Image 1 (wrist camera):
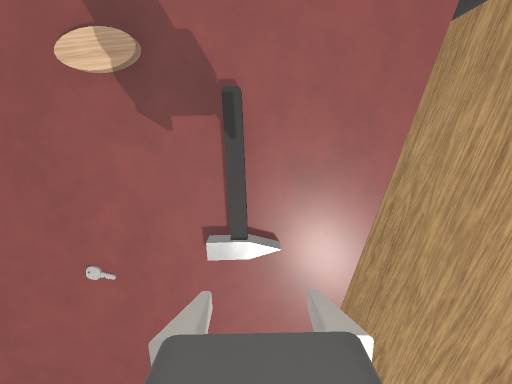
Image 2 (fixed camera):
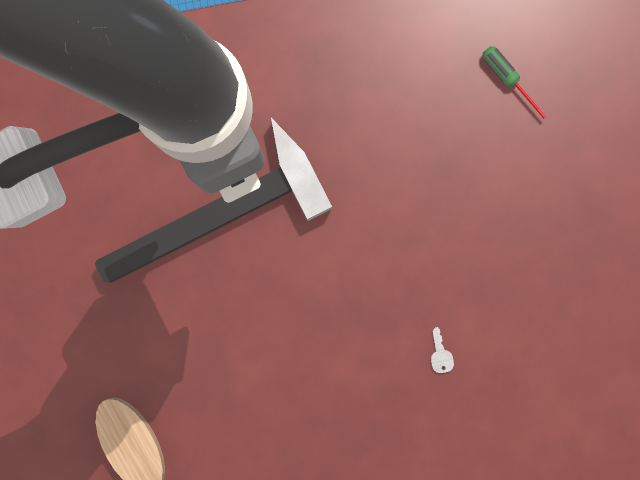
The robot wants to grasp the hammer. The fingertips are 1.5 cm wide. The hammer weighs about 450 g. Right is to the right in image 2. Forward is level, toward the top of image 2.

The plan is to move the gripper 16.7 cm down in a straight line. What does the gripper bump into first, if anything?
Nothing
